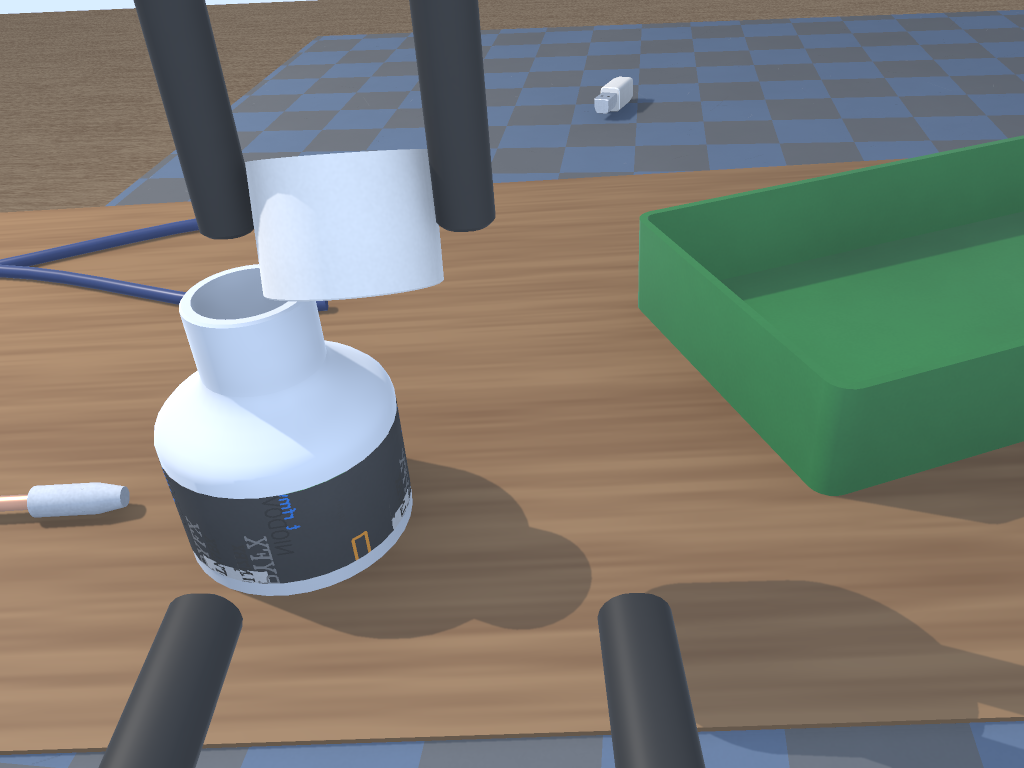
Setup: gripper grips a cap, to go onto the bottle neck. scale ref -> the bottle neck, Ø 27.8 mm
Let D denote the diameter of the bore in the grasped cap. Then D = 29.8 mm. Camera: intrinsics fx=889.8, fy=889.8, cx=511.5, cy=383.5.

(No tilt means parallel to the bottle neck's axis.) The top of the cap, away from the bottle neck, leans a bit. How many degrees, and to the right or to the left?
5° to the right
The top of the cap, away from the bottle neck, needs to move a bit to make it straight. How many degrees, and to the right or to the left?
5° to the left
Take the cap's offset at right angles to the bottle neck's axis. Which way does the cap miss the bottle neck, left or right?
right
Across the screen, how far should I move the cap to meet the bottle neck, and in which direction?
21 mm to the left
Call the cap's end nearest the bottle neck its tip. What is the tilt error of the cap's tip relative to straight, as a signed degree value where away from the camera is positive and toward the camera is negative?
-20°
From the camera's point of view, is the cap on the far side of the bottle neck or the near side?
The near side
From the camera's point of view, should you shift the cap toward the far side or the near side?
The far side
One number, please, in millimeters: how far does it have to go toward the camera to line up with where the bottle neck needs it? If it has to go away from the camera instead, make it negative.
-25 mm
